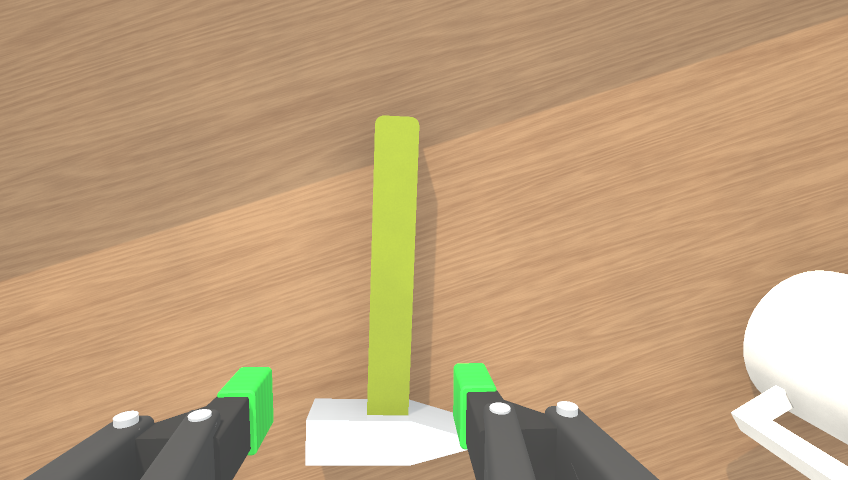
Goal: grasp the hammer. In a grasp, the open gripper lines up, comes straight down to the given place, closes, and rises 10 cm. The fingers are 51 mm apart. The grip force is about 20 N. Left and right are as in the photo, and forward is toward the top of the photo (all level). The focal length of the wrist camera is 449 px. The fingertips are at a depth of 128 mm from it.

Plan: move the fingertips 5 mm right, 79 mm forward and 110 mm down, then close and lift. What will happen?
It swings in the fingers, since they grip too far from its center of mass.

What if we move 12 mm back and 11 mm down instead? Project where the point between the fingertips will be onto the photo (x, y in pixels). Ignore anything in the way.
(367, 414)

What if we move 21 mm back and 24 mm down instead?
(370, 421)

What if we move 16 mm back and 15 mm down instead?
(368, 420)

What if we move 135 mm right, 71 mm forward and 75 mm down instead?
(675, 162)
